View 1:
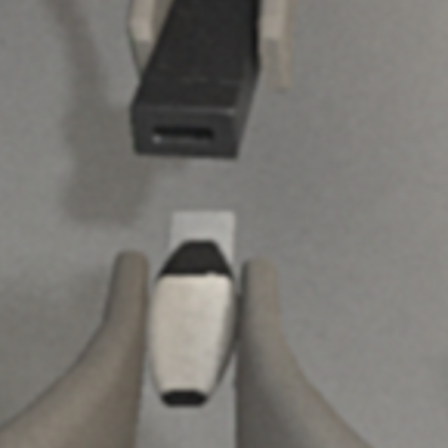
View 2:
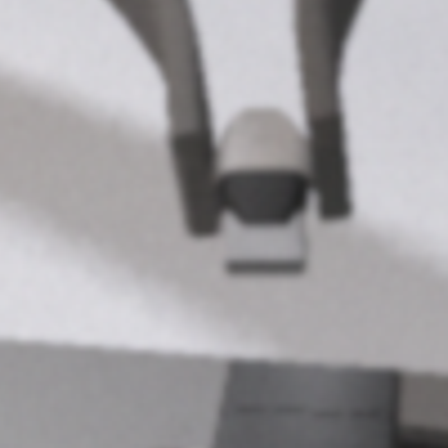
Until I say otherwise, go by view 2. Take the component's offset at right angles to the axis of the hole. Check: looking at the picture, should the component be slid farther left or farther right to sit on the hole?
Farther right

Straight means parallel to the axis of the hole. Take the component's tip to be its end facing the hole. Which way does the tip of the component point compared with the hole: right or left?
Right

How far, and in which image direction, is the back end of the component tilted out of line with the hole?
7° to the left

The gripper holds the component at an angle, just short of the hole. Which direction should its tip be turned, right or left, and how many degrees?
Left, 7 degrees
